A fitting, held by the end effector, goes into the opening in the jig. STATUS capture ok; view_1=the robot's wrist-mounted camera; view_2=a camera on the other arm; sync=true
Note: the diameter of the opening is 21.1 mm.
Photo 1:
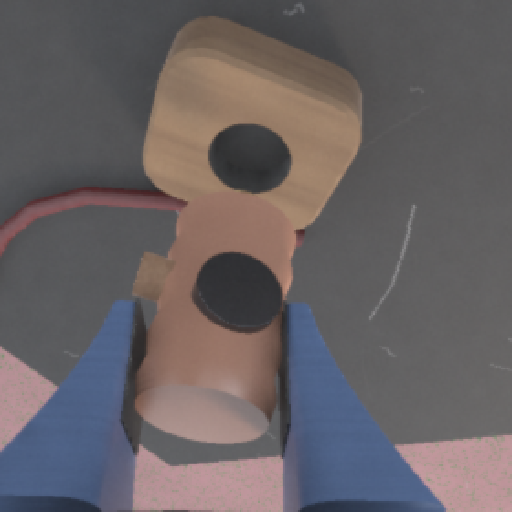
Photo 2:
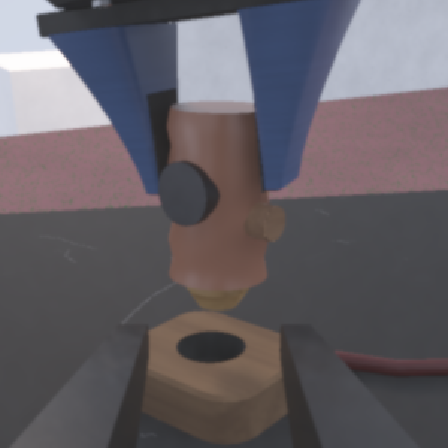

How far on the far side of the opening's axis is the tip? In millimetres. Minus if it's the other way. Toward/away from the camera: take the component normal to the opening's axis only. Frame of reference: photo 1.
5.0

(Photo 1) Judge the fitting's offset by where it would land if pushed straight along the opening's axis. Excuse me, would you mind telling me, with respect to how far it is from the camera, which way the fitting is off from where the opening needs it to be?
Too far from the camera

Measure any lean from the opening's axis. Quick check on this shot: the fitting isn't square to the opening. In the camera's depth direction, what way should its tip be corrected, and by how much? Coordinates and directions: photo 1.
Away from the camera, 3°
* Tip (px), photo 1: (241,208)
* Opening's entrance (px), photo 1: (249,160)
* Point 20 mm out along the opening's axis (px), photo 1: (238,215)
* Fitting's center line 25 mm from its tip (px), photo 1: (225,289)
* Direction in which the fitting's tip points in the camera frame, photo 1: [0.14, -0.85, 0.51]
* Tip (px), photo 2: (217,303)
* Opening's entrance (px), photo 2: (211,346)
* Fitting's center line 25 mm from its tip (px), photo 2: (218,221)
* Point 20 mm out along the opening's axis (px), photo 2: (210,285)
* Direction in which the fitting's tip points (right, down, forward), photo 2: [-0.01, 0.91, 0.41]
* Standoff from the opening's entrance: 12.2 mm
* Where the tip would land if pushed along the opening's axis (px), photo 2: (218,339)
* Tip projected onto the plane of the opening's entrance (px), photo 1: (247,176)

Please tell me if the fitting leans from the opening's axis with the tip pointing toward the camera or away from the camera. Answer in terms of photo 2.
Toward

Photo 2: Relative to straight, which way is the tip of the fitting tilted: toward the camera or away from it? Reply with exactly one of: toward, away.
toward
